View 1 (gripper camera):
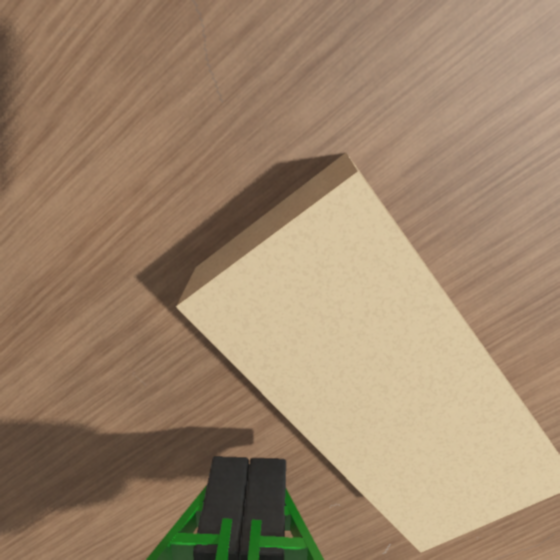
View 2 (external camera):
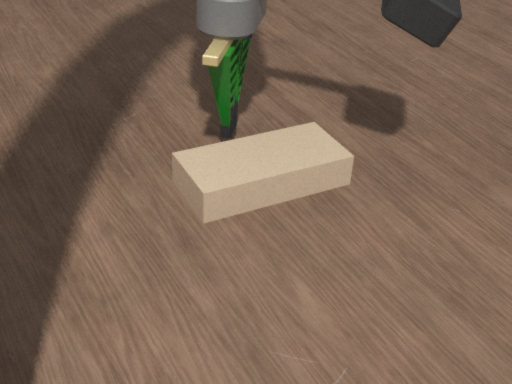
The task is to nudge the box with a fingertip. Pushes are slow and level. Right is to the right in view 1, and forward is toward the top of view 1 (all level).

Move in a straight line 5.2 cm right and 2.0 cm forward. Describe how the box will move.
It slides, and turns counterclockwise by about 35° (seen from above).

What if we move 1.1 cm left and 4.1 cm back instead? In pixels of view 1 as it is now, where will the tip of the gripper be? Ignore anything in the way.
(220, 552)
